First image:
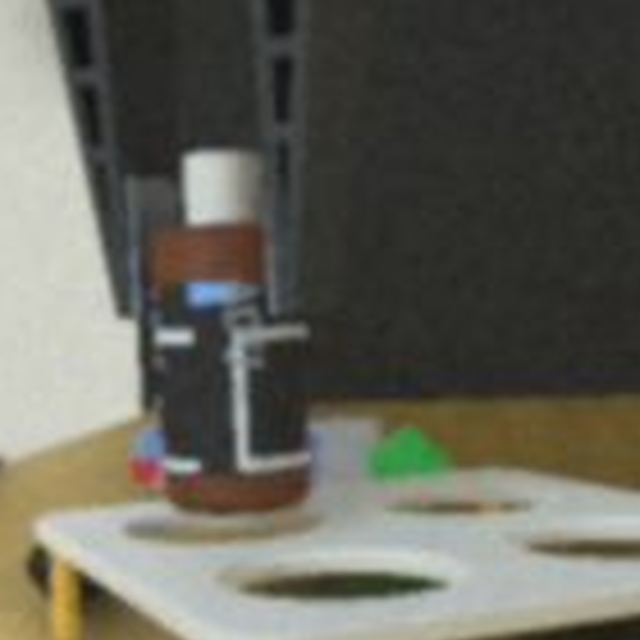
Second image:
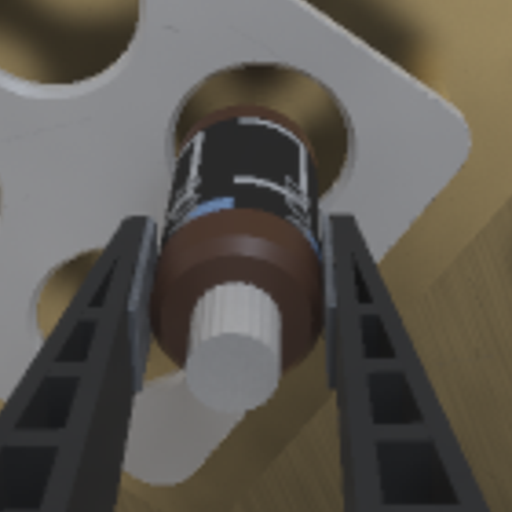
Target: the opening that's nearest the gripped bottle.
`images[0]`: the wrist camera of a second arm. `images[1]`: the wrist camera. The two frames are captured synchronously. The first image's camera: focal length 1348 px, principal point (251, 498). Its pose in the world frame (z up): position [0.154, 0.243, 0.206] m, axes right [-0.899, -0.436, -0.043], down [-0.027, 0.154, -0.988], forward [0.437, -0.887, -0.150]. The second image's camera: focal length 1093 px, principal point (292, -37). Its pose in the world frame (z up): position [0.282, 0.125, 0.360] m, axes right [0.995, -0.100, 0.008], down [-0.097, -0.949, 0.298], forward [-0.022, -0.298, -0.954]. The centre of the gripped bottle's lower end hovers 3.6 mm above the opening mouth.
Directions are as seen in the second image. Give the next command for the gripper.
It's lined up and straight, so guide it straight in.
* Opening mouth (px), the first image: (223, 524)
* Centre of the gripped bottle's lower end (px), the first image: (237, 505)
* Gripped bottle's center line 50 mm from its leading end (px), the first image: (225, 227)
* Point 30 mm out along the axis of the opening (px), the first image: (216, 361)
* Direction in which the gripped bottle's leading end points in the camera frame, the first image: [0.04, 0.99, 0.15]
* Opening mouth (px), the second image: (260, 150)
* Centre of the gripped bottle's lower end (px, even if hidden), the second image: (246, 163)
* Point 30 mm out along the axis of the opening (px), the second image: (257, 230)
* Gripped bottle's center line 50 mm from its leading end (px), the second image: (236, 319)
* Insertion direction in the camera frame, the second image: [-0.01, -0.30, 0.95]
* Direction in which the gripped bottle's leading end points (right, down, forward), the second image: [-0.01, -0.30, 0.95]
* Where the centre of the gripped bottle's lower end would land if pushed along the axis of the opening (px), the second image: (247, 154)
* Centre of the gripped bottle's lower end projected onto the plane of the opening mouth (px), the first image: (238, 524)

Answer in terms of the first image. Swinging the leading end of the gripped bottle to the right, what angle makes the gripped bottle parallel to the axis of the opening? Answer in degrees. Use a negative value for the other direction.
0
